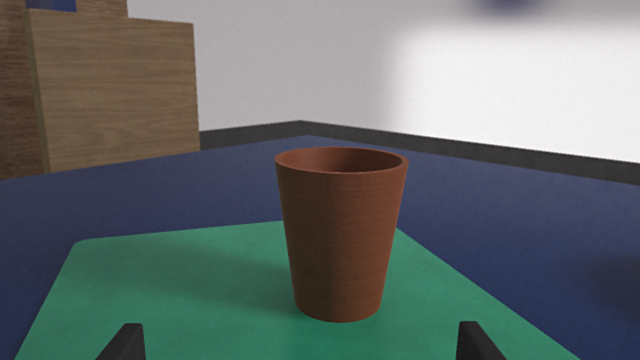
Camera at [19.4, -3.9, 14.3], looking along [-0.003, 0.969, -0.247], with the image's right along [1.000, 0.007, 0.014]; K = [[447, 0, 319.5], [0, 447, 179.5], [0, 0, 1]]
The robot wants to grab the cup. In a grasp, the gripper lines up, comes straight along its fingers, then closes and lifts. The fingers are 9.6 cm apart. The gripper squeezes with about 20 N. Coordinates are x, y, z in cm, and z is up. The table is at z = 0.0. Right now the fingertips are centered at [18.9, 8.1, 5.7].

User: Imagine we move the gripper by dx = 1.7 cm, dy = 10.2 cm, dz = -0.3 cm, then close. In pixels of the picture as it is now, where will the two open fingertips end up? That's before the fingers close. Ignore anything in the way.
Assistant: [252, 238] and [432, 238]

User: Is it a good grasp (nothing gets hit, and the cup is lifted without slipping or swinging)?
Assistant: No.
